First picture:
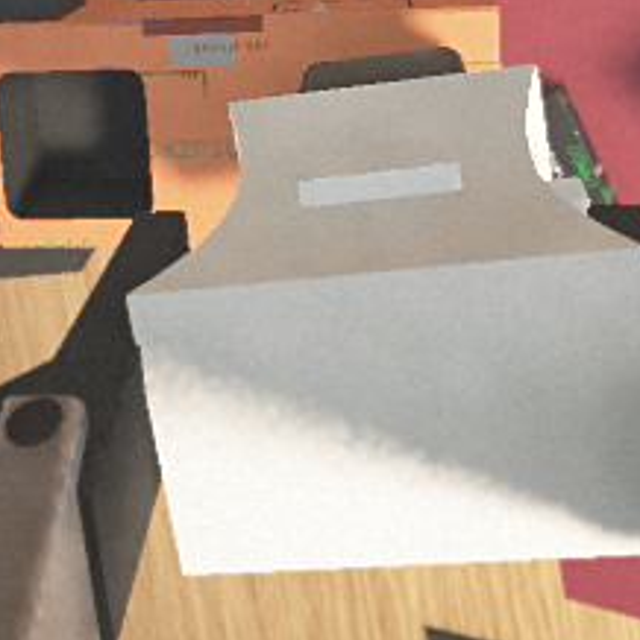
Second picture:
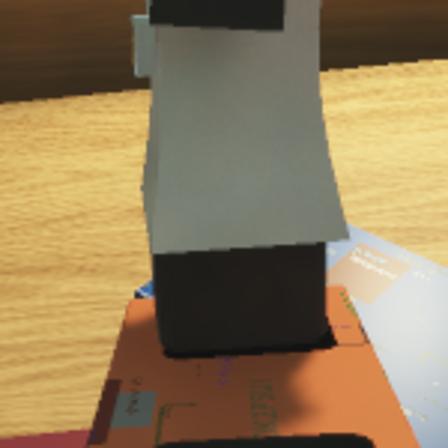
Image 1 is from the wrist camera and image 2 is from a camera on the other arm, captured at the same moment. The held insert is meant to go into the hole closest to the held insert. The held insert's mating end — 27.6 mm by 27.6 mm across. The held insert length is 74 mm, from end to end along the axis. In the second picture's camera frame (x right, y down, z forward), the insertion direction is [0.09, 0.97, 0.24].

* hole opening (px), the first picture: [385, 138]
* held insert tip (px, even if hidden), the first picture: [391, 128]
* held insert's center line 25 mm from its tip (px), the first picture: [393, 190]
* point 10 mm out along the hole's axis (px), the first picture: [387, 159]
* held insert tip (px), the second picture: [234, 319]
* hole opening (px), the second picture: [246, 325]
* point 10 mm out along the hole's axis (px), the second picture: [242, 270]
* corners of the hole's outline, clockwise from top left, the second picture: [170, 304], [319, 294], [340, 349], [161, 360]
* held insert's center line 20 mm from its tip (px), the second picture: [230, 208]
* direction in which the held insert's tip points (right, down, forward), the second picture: [0.06, 0.96, 0.26]
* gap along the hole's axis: 0.9 mm
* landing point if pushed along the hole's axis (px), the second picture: [235, 323]
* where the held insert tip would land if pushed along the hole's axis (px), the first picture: [391, 127]

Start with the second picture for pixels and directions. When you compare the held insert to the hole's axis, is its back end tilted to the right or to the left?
right

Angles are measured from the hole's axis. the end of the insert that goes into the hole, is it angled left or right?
left

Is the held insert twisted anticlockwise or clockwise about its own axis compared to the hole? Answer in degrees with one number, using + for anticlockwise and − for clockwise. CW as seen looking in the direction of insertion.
6

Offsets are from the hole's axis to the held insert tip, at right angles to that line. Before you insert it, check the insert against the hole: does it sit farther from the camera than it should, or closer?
Farther

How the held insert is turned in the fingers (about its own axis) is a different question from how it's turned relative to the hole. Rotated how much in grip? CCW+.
+6°

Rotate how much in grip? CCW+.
-6°
